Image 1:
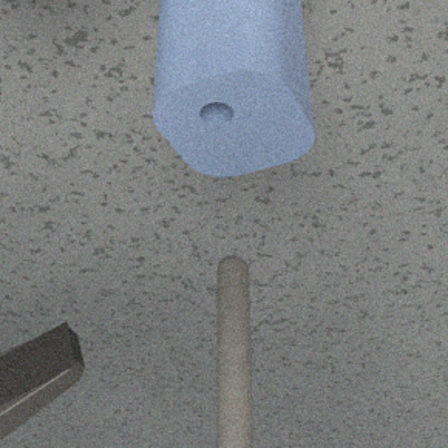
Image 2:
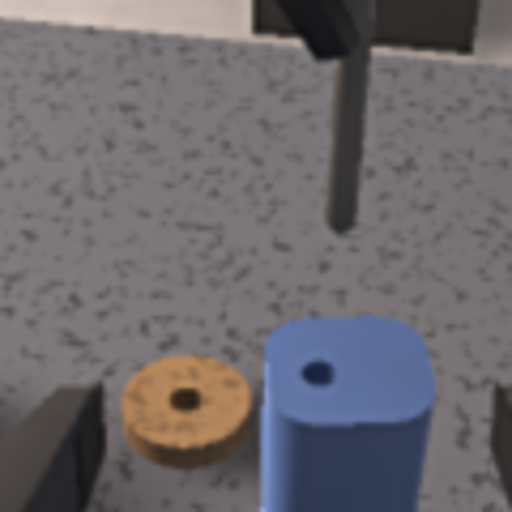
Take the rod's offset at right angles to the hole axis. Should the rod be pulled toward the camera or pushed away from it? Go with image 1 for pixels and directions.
pulled

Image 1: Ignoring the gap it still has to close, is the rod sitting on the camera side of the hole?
No

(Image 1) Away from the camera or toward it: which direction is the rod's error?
Away from the camera.

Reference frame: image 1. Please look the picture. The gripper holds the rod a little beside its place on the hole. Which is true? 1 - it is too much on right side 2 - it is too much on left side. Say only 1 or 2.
1

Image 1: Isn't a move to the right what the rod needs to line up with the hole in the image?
No
